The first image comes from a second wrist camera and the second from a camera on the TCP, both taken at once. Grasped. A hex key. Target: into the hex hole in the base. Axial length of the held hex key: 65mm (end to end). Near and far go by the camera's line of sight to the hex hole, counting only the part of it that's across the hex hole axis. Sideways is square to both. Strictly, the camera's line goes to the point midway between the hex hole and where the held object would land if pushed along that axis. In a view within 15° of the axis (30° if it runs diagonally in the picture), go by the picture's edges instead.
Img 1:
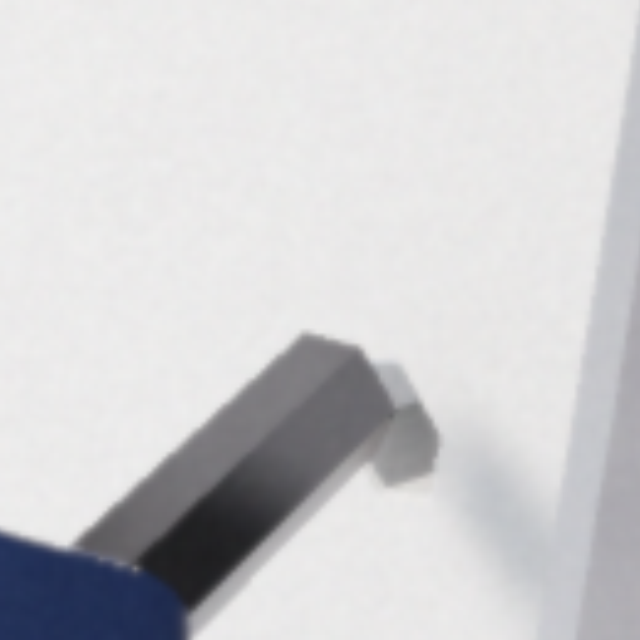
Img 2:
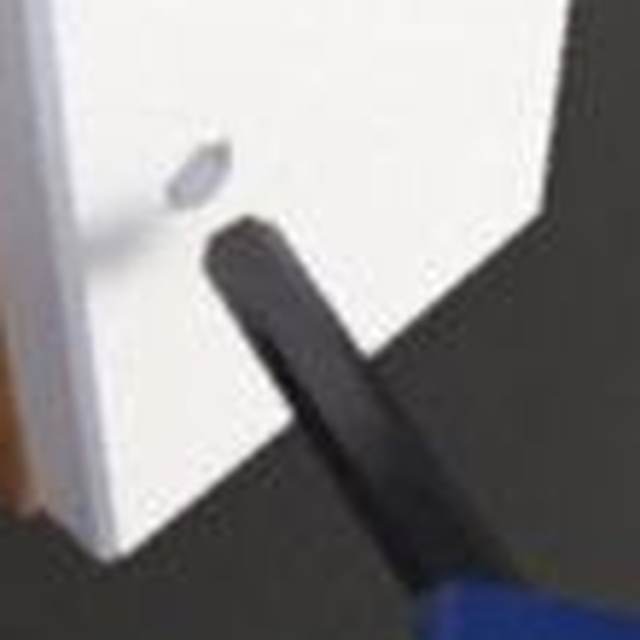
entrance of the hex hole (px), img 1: [389, 430]
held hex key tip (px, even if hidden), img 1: [343, 388]
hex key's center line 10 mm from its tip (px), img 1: [245, 482]
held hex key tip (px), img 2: [236, 241]
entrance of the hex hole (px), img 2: [199, 179]
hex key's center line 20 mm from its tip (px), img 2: [355, 424]
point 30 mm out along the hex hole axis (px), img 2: [493, 405]
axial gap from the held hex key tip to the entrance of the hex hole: 4 mm
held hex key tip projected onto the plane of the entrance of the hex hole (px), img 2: [198, 211]
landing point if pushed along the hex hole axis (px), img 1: [401, 369]
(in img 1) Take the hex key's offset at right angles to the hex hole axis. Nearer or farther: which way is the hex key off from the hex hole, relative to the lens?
Nearer
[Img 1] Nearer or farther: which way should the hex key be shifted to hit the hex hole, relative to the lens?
Farther
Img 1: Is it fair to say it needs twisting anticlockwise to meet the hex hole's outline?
Yes
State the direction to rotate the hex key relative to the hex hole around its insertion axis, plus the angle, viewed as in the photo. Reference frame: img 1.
counterclockwise, 16°
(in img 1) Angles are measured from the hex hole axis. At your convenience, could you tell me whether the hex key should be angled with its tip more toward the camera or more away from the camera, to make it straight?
Toward
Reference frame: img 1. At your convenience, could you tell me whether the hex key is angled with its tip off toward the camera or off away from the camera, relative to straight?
Away
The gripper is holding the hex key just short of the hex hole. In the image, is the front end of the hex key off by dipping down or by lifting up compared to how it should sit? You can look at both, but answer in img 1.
up
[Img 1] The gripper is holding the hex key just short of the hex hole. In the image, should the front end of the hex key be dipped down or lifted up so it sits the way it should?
down
